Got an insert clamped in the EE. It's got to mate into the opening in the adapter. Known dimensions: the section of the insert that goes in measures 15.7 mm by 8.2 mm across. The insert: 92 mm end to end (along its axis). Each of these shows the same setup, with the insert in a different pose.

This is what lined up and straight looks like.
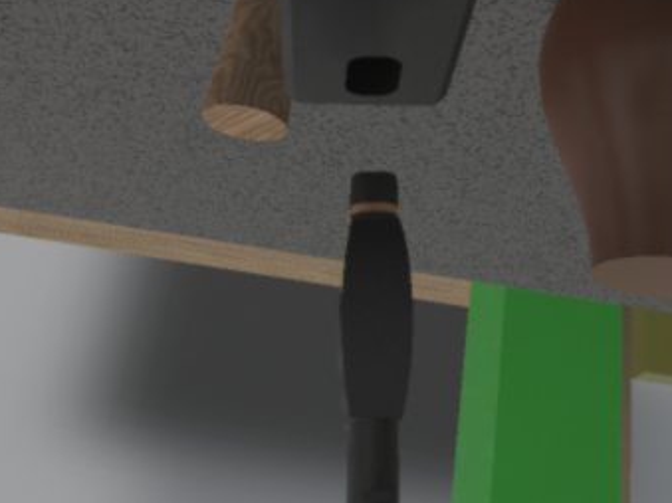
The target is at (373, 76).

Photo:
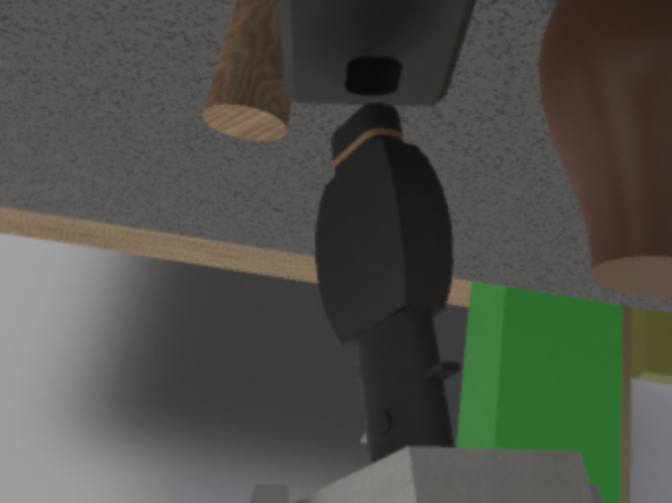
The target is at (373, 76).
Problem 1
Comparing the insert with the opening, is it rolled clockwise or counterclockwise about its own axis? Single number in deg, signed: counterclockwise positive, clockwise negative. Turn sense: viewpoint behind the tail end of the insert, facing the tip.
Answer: -31
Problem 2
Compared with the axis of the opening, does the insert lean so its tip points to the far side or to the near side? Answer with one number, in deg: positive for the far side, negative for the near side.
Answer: +9
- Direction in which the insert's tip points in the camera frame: [-0.13, -0.78, 0.61]

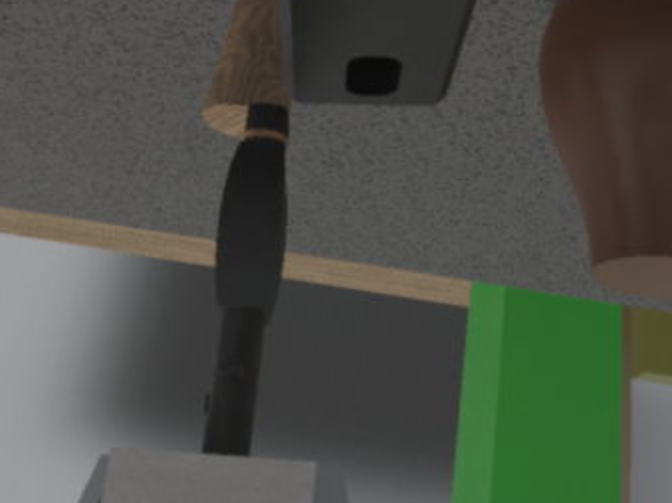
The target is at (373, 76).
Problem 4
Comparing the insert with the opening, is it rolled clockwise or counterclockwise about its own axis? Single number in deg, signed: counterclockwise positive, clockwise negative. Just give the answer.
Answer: 0
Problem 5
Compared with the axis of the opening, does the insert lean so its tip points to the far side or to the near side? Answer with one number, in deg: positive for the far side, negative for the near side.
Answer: 0
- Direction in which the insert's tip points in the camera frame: [0.06, -0.87, 0.48]

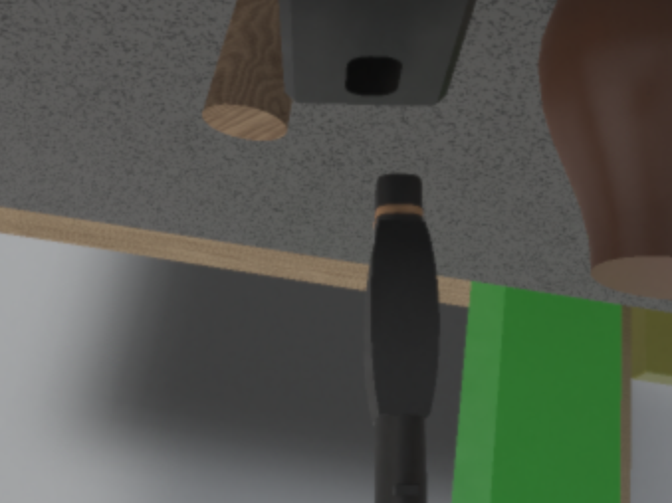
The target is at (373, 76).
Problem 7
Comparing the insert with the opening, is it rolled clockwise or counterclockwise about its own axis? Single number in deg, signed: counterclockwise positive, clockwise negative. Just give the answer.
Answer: 0
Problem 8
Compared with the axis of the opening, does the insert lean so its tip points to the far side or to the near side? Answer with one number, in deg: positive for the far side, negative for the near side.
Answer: 0
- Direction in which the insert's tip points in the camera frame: [0.00, -0.88, 0.48]

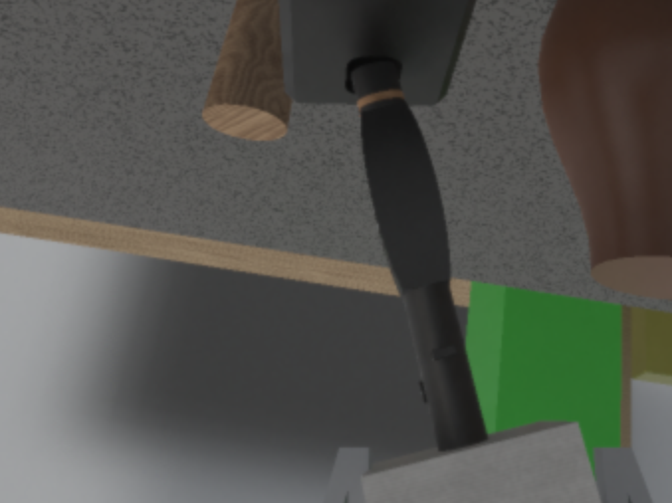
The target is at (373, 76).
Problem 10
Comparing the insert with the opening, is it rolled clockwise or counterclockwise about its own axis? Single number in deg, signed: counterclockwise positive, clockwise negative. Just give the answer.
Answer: +7
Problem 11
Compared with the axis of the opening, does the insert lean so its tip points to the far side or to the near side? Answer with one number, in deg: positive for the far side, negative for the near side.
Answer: -5
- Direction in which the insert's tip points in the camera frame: [-0.22, -0.89, 0.40]

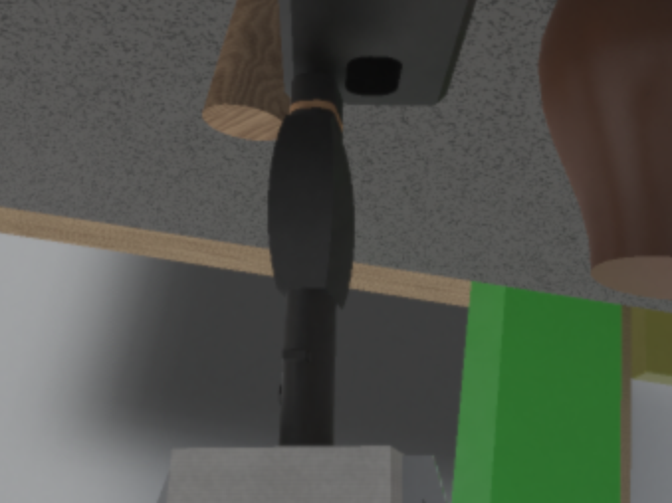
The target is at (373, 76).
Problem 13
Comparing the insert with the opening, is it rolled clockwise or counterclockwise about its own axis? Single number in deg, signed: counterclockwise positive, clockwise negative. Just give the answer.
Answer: +10
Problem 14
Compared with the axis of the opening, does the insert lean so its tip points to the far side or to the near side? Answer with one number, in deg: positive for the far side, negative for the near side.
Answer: 0
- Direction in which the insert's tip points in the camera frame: [0.00, -0.88, 0.48]
